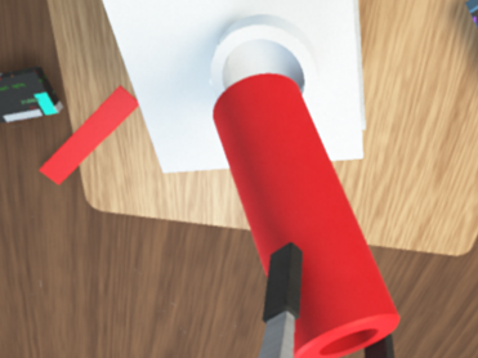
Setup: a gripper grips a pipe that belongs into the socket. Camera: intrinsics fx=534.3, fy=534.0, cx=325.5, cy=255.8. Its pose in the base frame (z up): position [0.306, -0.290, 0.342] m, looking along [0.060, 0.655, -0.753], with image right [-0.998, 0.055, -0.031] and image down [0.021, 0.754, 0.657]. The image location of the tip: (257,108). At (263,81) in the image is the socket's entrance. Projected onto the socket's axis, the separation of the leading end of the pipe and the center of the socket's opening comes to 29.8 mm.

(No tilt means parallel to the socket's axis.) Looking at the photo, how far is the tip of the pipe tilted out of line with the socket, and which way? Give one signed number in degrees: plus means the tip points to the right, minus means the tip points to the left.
-29°

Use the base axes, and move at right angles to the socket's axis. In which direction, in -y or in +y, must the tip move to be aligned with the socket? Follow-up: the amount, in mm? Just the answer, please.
+y, 2.0 mm

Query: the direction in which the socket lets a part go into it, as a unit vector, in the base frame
[0.00, 0.00, -1.00]

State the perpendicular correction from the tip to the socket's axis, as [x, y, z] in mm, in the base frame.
[1.5, 2.0, 0.0]

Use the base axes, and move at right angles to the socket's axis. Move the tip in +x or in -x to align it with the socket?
+x

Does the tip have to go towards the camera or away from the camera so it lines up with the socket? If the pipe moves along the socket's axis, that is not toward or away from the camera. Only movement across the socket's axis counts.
away

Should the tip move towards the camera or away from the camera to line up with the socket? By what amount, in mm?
away, 2.4 mm

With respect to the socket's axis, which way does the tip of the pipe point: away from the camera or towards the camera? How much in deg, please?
towards, 17°

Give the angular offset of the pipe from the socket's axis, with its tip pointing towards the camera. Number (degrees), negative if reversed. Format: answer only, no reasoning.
17

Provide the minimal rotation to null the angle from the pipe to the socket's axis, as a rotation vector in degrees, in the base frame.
[25, 21, 0]
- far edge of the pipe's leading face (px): (243,138)
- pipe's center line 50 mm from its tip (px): (300,218)
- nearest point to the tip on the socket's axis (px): (254,113)
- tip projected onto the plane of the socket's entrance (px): (266,76)
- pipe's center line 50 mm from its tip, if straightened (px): (236,181)
